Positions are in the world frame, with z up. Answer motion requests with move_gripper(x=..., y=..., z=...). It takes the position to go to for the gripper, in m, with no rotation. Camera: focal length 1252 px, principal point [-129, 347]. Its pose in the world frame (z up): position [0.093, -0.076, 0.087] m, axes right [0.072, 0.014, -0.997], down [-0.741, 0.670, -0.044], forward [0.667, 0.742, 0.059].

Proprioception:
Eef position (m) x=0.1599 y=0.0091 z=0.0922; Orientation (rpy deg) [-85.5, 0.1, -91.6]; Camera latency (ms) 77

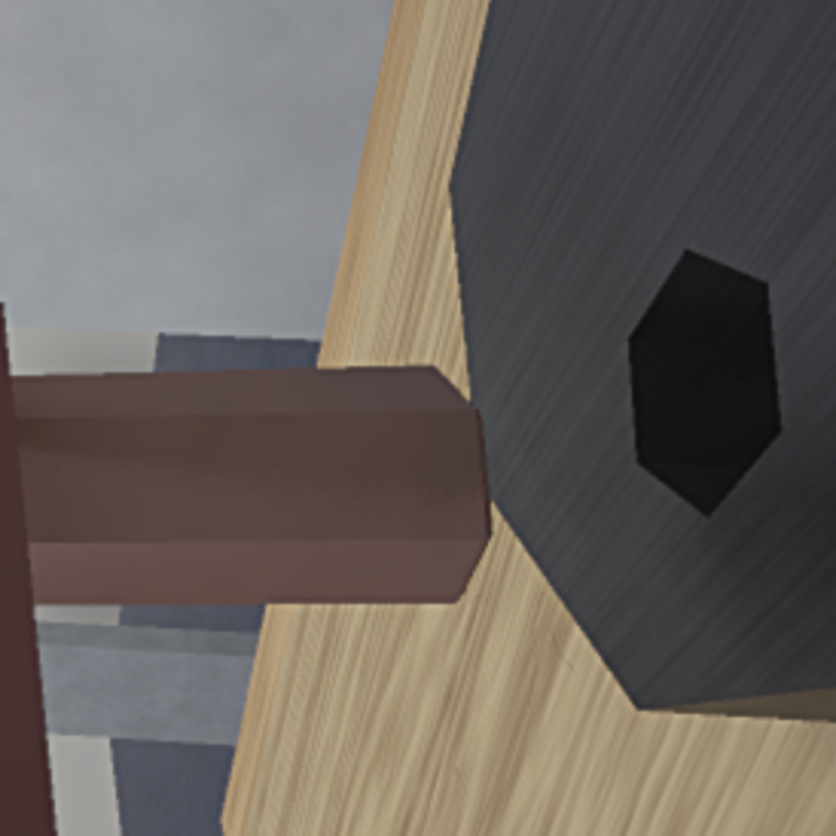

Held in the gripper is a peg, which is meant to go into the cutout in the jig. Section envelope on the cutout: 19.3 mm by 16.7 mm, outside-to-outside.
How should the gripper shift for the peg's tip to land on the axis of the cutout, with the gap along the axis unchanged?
move_gripper(x=0.1595, y=-0.0045, z=0.0922)
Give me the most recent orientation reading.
[-85.5, 0.1, -91.6]
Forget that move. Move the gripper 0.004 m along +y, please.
move_gripper(x=0.1599, y=0.0131, z=0.0922)
